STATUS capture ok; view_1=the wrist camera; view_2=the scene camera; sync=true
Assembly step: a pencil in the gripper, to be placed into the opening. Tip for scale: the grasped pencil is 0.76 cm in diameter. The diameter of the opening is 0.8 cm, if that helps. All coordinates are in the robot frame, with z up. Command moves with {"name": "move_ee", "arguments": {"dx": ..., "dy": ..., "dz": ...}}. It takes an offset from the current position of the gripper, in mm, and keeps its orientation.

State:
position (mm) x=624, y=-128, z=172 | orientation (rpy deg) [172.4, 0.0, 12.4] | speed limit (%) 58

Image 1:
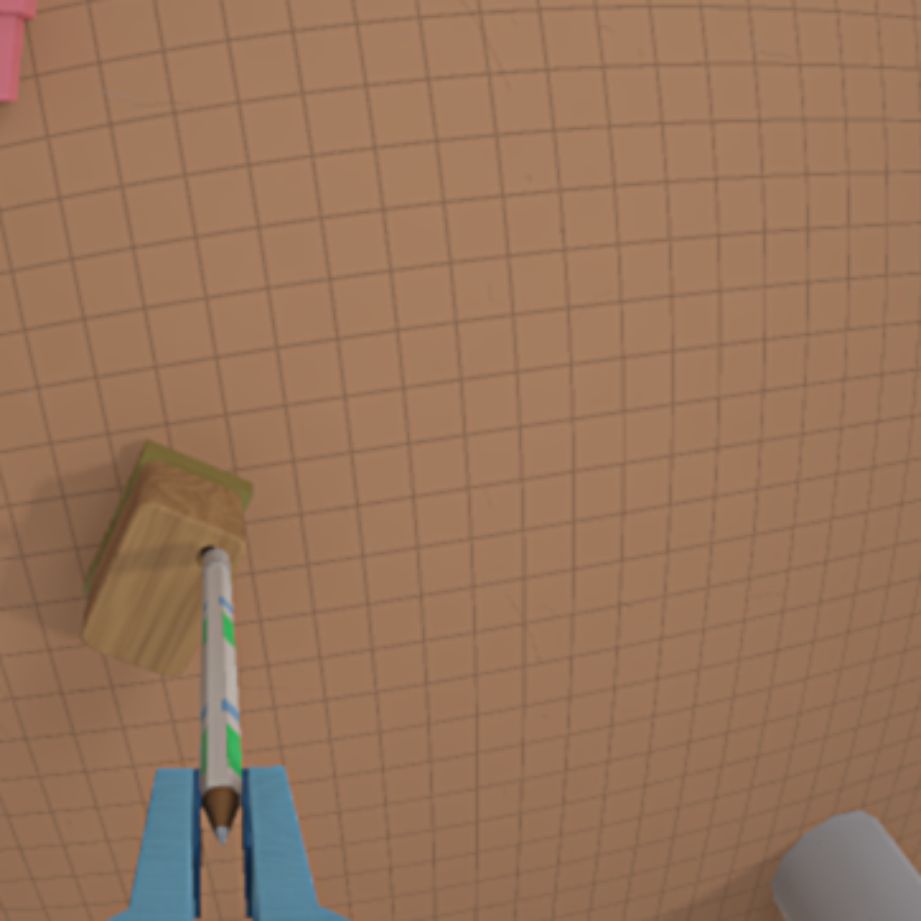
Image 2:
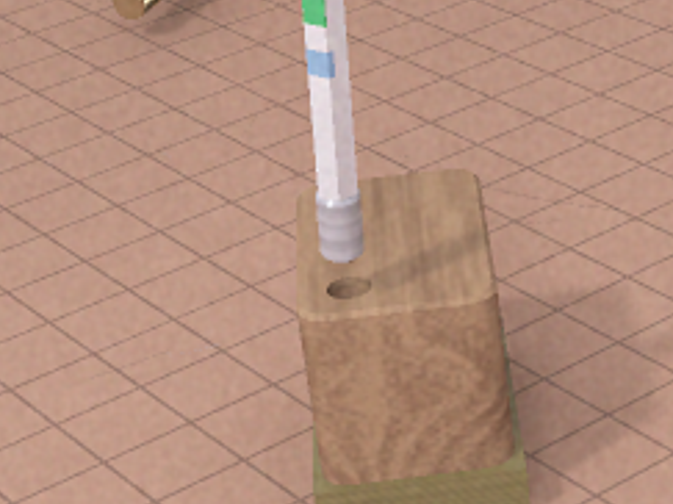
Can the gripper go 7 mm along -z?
{"name": "move_ee", "arguments": {"dx": 0, "dy": 0, "dz": -7}}
